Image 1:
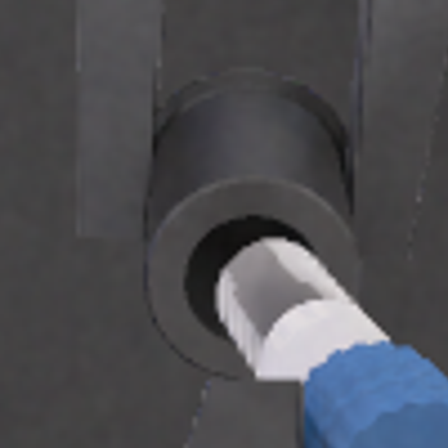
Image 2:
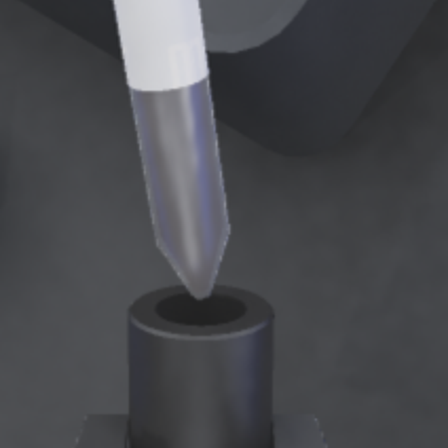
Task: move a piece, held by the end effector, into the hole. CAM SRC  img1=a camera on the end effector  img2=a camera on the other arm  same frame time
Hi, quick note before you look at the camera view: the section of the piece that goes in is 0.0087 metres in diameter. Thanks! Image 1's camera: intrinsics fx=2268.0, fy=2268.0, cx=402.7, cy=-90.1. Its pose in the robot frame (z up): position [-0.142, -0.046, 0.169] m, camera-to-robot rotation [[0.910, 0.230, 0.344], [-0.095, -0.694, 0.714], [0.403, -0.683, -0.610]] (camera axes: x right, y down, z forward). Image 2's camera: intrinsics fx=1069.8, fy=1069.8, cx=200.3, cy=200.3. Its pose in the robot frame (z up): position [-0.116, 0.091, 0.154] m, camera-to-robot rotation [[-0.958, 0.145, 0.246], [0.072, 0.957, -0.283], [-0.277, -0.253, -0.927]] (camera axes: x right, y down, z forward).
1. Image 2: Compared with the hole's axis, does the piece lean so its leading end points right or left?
right
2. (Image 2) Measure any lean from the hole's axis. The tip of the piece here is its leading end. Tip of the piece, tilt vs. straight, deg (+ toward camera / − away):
-8°
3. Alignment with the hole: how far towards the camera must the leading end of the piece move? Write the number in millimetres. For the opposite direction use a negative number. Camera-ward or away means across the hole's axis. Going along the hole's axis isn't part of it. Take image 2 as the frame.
-1.7
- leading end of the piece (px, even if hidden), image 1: (254,271)
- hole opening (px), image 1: (252,280)
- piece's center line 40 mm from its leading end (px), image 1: (363,416)
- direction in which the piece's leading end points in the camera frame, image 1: [-0.24, -0.08, 0.97]
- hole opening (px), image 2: (200,308)
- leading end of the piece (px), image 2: (201,294)
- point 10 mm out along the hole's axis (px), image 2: (200,229)
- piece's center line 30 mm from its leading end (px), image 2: (164,52)
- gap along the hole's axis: 2.5 mm
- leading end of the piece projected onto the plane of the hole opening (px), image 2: (201,313)
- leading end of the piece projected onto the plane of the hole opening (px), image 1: (253,260)
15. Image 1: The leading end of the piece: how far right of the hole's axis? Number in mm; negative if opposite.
+0.2
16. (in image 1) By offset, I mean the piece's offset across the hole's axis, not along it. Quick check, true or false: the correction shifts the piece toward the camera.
False
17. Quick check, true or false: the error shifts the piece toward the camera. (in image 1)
True
